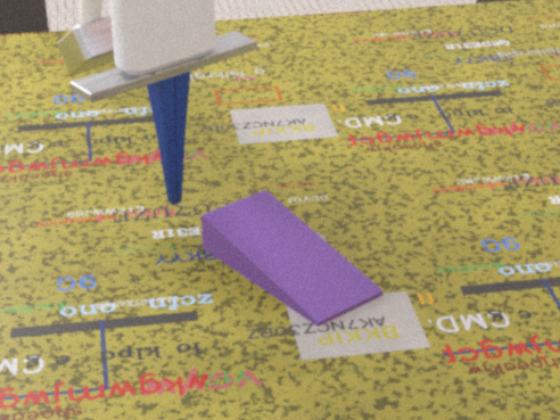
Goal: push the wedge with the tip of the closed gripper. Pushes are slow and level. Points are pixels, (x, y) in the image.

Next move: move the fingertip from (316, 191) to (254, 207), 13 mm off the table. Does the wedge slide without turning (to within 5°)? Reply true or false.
false
